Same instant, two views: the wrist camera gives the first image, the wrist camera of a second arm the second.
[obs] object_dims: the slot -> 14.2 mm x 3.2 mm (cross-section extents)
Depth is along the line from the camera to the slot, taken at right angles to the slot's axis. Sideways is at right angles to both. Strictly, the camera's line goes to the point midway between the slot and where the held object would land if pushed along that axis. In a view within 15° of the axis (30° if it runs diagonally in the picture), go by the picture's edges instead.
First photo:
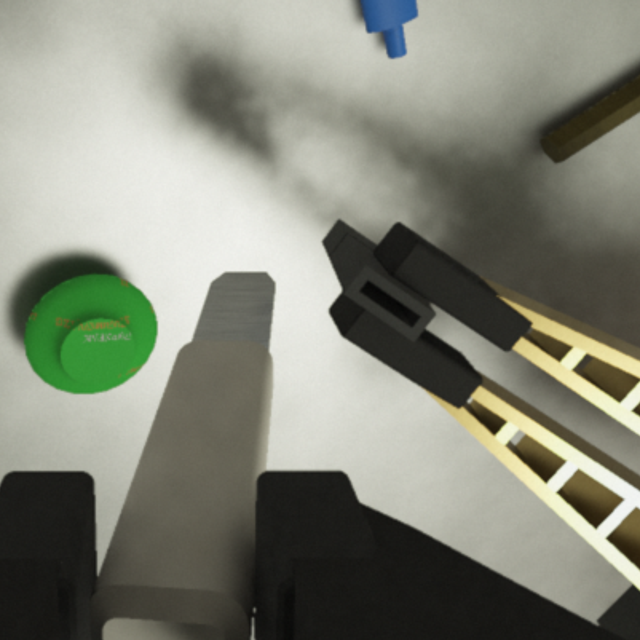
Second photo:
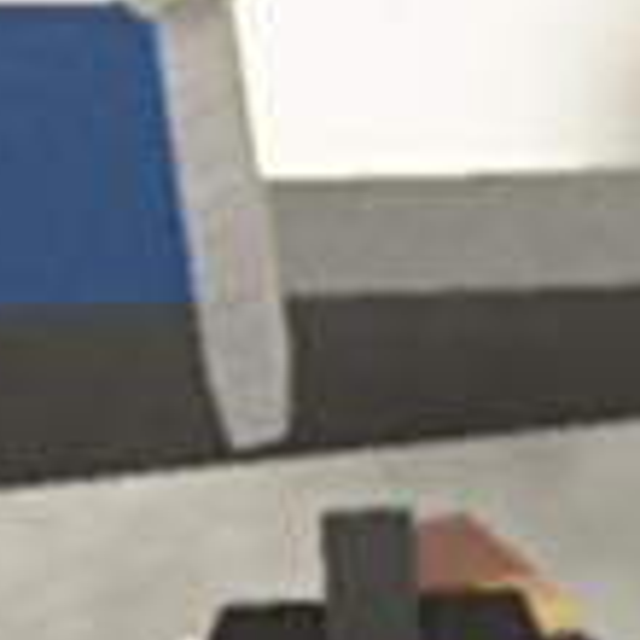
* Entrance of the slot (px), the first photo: (390, 304)
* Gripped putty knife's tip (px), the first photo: (245, 273)
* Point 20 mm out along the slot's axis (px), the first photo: (408, 336)
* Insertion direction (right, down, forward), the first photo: [0.07, -0.24, 0.97]
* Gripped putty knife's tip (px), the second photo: (259, 442)
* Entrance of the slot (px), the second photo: (365, 510)
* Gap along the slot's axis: 7 mm
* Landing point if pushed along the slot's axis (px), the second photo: (264, 508)
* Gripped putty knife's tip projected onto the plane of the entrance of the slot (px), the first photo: (245, 264)

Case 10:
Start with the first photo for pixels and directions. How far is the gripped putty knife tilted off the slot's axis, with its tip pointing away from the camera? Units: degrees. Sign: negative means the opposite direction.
0

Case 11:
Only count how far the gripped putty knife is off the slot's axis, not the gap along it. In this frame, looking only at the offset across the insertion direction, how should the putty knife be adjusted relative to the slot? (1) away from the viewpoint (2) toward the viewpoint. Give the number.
1

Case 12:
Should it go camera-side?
No.

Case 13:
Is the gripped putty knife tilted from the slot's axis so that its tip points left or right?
Right

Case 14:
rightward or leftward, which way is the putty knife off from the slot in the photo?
leftward

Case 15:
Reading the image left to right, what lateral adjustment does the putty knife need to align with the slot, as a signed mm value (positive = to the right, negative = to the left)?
+26 mm

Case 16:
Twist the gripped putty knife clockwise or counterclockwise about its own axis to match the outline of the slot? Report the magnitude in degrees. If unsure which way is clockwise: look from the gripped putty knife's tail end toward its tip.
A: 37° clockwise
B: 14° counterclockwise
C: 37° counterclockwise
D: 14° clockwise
A

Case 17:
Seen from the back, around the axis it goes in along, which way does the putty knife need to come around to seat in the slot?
Clockwise

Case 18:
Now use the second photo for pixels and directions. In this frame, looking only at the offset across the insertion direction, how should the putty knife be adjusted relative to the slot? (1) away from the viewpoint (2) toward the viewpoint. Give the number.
2
